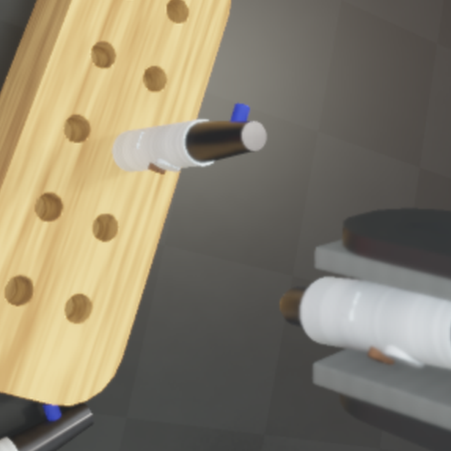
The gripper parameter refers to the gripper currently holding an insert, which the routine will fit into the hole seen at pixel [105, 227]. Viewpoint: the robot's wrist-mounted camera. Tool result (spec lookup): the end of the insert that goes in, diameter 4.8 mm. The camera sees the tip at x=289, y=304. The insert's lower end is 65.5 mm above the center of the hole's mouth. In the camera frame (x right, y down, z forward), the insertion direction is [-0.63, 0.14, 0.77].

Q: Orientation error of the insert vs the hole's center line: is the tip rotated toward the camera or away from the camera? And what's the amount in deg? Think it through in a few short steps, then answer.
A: If it were straight, the insert would be seen about 37° from end-on
It's seen about 34° from end-on
Its tail end leans 37 - 34 = 3° toward the camera, so its tip points away from the camera
Final answer: away, 3°

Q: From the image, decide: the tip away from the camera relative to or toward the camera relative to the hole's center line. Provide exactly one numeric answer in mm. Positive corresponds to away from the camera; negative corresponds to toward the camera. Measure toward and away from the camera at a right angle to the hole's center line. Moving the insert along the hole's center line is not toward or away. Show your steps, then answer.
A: Tip at x=289, y=304, hole at x=105, y=227
Gap along the axis ≈ 65.5 mm
Pushed straight in, it lands at x=73, y=282
Its miss has a component of 27.1 px toward the camera
Scale that way ≈ 5.08 px/mm
Offset = 27.1 / 5.08 = 5.3 mm
Final answer: -5.3

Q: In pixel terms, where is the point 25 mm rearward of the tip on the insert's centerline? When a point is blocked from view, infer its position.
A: x=416, y=323

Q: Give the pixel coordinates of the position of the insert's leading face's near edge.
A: x=279, y=304

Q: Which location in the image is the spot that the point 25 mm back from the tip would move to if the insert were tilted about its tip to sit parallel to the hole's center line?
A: x=425, y=318

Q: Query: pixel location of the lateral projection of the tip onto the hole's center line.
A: x=326, y=228
